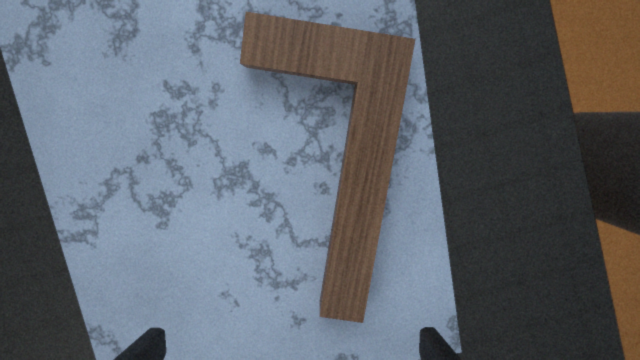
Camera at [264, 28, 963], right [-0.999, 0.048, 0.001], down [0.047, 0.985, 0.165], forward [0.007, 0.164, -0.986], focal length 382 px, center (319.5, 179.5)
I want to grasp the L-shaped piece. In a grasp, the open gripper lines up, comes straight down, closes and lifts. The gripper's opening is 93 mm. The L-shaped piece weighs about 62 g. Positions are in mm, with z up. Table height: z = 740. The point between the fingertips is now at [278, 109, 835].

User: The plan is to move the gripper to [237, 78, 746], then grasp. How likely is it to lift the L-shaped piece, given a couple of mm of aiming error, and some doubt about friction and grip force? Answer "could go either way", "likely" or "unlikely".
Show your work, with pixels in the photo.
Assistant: Open fingertips: [289, 200] and [449, 200]
Their height above the table: 6 mm
Way in: clear.
The fingers overlap it by 12 mm from their tips.
Width at the pads: 26 mm
Once gripped, the pads press on it about 5° from head-on.
Weight: about 62 g
Center of mass: [346, 147], 32 mm horizontally from the middle of where it's gripped
The pads can hold that.
Answer: likely
